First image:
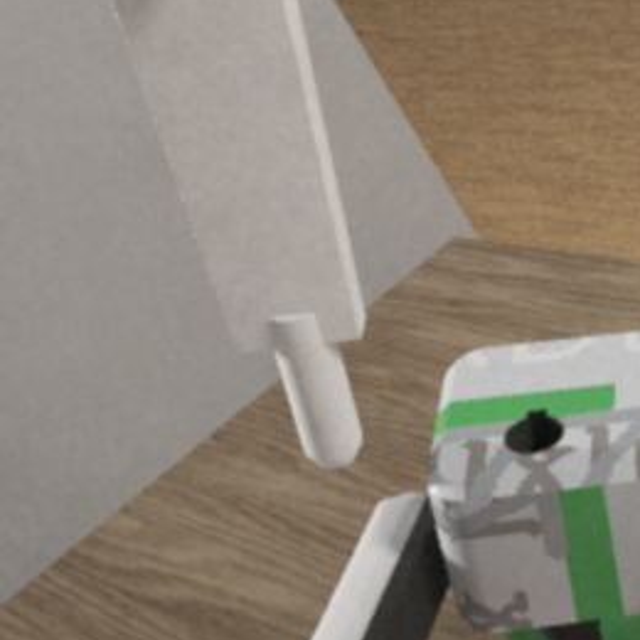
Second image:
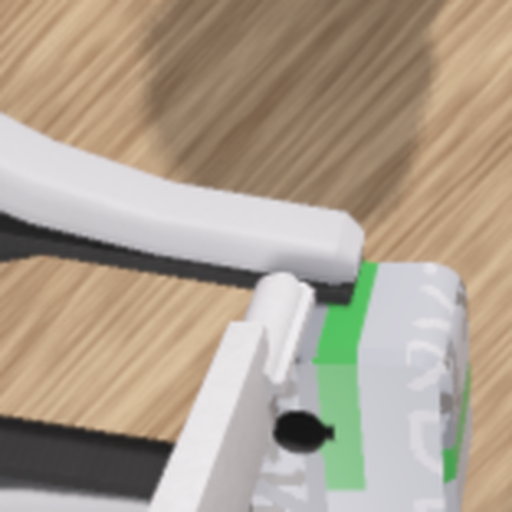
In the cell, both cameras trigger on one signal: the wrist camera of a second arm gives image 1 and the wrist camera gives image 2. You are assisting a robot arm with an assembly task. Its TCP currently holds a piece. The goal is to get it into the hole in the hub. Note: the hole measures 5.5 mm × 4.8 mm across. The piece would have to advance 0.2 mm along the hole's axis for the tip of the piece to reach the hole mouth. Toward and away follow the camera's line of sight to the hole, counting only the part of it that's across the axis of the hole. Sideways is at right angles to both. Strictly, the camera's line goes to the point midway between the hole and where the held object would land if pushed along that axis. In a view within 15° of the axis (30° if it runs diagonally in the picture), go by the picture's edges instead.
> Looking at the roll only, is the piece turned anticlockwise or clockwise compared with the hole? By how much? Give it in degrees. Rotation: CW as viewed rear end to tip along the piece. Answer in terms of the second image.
Anticlockwise, 2 deg
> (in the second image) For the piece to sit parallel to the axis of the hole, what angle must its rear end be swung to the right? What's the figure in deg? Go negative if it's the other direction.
+1
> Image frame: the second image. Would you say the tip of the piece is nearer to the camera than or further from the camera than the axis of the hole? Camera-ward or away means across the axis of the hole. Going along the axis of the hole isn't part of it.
Nearer
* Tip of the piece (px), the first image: (337, 456)
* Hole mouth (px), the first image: (534, 434)
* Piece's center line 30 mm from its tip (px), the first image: (247, 140)
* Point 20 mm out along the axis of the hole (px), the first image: (496, 233)
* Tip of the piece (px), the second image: (283, 286)
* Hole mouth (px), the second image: (299, 432)
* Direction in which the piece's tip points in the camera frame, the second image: [0.02, -0.51, 0.86]
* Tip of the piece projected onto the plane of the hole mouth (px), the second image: (284, 285)
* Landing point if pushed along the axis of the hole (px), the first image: (338, 458)
